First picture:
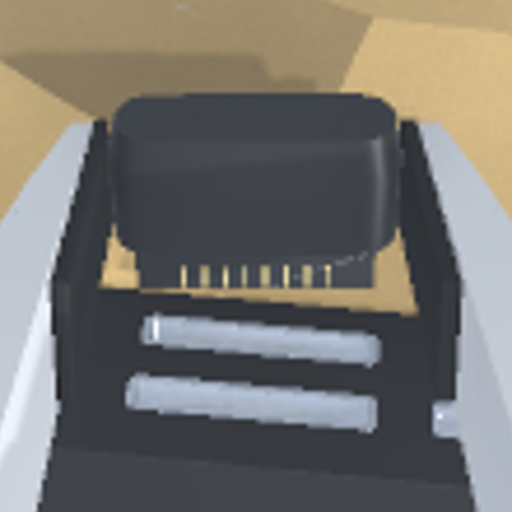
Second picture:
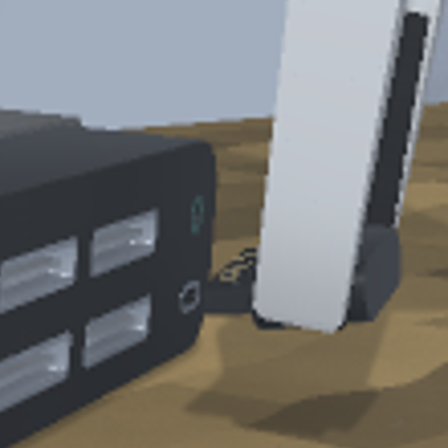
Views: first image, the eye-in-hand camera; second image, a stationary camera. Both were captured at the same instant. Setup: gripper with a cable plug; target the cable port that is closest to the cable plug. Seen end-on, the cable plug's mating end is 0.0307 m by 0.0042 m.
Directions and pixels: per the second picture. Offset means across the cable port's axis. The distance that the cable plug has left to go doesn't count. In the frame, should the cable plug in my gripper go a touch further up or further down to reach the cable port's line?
up

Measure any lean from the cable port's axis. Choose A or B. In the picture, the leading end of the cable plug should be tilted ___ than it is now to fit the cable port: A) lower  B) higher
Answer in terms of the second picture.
B

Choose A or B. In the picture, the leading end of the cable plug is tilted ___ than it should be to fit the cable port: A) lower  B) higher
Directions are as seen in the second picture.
A

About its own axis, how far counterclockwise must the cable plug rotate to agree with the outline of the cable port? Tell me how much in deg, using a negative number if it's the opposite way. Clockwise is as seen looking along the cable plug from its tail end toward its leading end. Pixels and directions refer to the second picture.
-5

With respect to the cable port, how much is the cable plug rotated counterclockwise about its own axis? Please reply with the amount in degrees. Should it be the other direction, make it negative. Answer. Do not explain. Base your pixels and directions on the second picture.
5

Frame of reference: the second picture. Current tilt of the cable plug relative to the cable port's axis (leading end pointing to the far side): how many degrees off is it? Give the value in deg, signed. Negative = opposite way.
-1

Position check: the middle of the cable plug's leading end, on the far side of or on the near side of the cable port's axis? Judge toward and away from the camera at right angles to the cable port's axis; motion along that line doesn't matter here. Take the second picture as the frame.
Far side

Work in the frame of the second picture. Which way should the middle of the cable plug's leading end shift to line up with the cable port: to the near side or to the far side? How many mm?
Near side, 1.4 mm

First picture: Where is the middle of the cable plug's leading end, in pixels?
(255, 278)

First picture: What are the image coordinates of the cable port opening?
(251, 402)

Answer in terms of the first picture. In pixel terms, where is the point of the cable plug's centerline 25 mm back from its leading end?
(255, 124)

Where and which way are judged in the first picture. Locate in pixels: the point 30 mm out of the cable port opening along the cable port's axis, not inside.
(263, 209)

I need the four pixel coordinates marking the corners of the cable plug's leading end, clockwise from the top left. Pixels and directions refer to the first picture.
(139, 267), (371, 267), (373, 288), (137, 289)

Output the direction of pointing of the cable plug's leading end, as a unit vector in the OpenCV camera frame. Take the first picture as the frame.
[0.01, 0.78, 0.63]

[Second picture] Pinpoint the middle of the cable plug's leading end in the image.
(223, 281)

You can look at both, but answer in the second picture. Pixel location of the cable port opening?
(125, 241)

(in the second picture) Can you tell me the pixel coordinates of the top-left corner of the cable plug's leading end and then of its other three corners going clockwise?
(199, 289), (243, 248), (245, 273), (202, 316)

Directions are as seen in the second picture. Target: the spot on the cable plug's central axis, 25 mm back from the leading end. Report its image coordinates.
(377, 273)

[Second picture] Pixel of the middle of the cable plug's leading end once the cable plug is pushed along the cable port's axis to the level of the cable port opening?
(124, 269)

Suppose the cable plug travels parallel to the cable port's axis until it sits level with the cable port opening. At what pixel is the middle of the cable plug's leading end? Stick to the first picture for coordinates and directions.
(249, 380)
